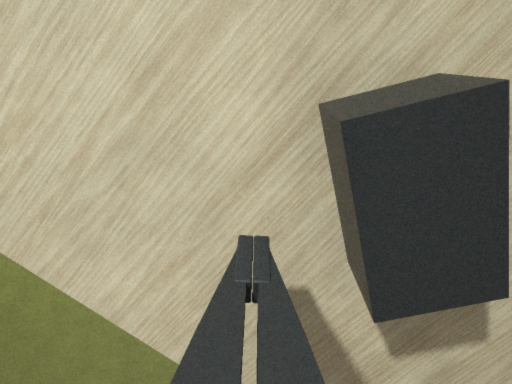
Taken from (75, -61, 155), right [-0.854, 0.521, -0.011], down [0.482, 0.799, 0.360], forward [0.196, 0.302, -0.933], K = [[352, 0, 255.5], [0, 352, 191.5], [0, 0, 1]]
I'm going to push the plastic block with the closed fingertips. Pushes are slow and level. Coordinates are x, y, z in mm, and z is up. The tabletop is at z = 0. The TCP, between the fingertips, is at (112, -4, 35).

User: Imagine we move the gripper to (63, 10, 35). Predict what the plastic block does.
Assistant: It slides along with almost no turn.

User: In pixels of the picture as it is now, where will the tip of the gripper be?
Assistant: (386, 213)

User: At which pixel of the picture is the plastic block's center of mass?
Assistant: (407, 194)

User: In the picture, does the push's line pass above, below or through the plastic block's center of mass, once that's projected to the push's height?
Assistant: Through it
